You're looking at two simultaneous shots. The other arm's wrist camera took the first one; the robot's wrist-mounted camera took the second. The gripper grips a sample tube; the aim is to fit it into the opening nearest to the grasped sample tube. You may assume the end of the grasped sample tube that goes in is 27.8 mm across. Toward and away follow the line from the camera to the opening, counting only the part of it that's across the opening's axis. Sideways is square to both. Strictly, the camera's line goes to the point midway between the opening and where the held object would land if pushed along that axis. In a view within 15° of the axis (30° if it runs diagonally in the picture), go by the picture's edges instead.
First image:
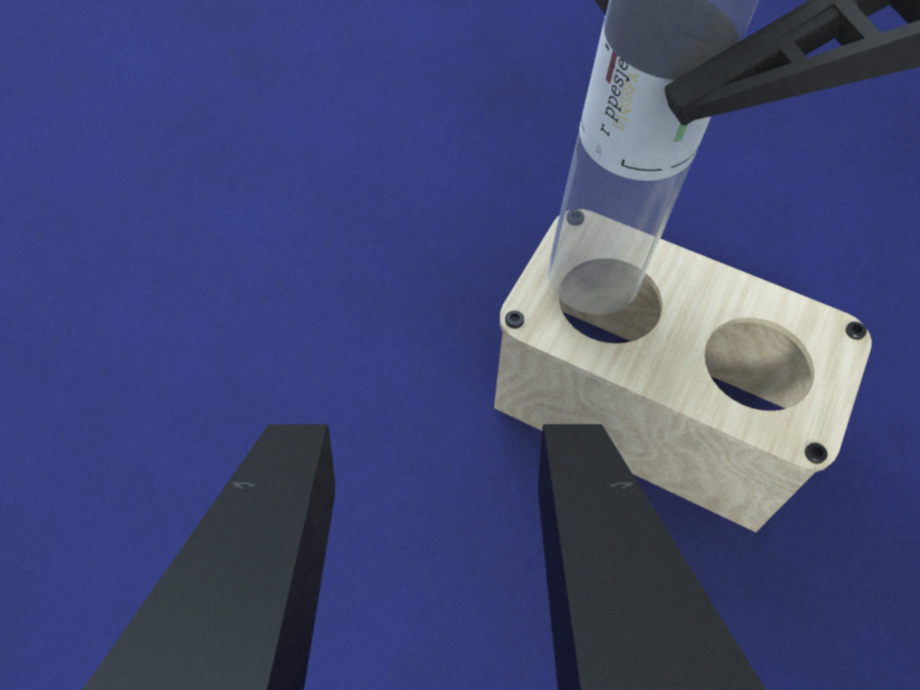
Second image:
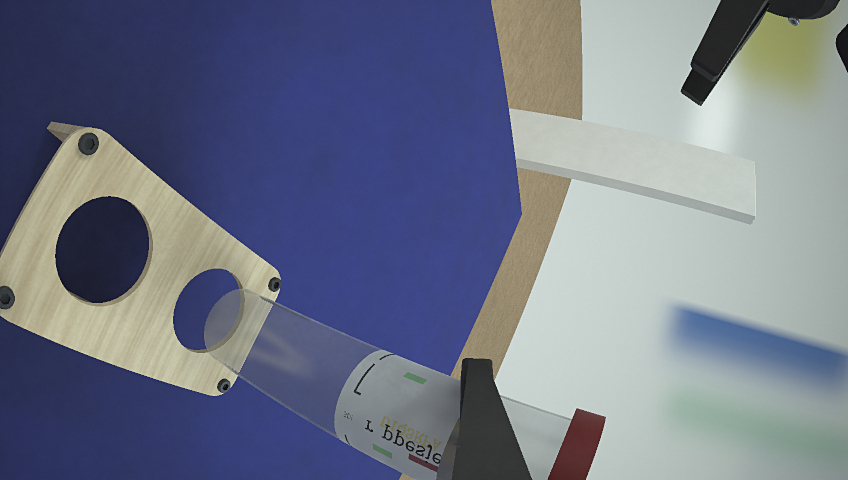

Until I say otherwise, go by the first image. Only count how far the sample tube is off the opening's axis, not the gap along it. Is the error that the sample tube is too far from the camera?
Yes
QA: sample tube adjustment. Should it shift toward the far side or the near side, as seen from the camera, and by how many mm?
Near side, 1.3 mm
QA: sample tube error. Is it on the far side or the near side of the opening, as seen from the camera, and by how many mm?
Far side, 1.3 mm
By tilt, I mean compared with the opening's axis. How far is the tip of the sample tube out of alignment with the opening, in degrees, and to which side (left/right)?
1.9 degrees, left
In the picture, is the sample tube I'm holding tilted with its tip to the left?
Yes
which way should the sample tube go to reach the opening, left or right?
right
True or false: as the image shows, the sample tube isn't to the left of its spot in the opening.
False
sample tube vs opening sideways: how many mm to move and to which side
6.8 mm, right
